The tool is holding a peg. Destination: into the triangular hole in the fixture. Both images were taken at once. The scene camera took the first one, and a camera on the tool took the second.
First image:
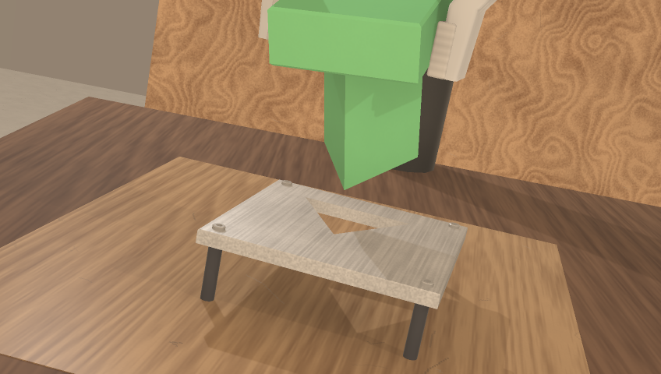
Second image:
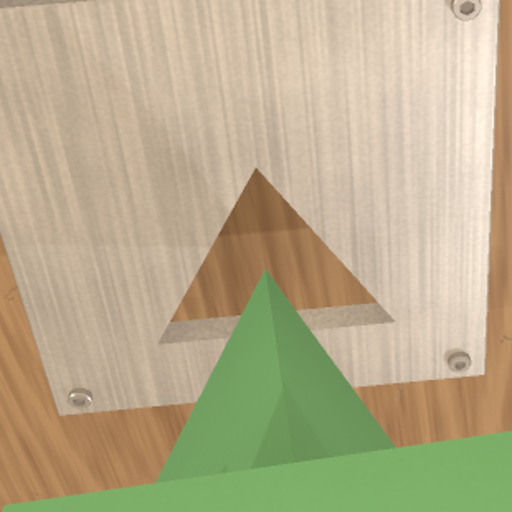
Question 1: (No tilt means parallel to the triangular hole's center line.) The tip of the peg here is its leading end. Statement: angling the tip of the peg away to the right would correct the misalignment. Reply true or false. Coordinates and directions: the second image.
true
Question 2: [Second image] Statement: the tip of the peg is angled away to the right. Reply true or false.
false
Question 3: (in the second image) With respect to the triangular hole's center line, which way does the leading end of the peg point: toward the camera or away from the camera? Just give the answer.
away
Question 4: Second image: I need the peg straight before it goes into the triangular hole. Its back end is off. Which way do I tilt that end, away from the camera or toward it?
Away from the camera.
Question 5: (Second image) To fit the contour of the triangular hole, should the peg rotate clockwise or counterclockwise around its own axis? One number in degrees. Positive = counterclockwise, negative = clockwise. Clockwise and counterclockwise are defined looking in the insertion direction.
3
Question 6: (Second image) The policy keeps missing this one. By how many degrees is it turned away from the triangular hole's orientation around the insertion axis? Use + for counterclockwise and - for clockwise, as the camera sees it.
-3°
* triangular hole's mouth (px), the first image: (349, 217)
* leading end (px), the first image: (362, 162)
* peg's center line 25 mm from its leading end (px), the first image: (363, 105)
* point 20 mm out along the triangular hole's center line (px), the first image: (359, 169)
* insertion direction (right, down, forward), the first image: [-0.19, 0.95, 0.25]
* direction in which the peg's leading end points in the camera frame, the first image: [0.00, 0.86, 0.50]
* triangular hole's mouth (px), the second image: (270, 282)
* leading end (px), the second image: (274, 403)
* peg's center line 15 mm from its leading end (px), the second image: (282, 468)
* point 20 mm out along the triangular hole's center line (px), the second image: (270, 375)
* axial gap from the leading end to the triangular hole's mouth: 22.4 mm
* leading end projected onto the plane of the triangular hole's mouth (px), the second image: (273, 296)
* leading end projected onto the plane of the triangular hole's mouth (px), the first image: (351, 215)
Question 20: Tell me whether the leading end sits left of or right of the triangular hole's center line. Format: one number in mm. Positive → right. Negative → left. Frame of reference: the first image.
0.3
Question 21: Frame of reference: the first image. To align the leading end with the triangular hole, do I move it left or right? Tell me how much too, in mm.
0.3 mm left
